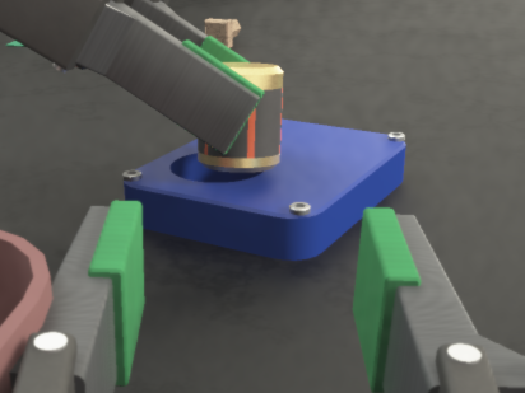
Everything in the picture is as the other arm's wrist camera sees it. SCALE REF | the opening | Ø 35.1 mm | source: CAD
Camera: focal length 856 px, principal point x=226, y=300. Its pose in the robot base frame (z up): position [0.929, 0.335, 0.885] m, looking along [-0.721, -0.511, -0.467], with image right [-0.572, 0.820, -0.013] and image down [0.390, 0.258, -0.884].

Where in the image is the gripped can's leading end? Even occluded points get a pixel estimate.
x=238, y=165

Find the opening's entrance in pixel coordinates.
x=218, y=166

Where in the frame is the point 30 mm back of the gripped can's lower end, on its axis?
x=240, y=78

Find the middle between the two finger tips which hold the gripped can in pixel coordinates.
x=252, y=117

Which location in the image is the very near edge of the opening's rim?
x=217, y=182

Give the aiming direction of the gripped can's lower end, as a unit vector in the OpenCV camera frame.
[-0.02, 0.94, 0.33]

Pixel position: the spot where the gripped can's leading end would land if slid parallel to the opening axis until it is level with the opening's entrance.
x=238, y=174

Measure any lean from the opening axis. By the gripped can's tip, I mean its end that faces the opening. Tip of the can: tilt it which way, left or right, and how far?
2° to the right

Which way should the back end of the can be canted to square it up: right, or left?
It should be canted left.

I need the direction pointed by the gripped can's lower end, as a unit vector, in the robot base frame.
[0.14, 0.06, -0.99]

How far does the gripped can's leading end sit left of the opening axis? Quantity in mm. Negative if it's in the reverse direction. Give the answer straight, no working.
-7.3

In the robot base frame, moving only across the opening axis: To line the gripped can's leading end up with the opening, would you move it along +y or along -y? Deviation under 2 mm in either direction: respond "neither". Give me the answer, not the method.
-y

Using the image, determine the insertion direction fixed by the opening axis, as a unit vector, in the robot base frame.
[0.00, 0.00, -1.00]

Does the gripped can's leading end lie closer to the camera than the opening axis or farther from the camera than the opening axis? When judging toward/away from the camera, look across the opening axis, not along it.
Closer

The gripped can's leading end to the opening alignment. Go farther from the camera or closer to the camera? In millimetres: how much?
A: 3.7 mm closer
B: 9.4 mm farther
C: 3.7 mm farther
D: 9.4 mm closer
B

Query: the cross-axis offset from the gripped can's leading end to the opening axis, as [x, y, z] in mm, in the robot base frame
[-3.5, -11.4, 0.0]

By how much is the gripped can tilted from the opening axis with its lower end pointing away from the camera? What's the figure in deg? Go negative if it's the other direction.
-8
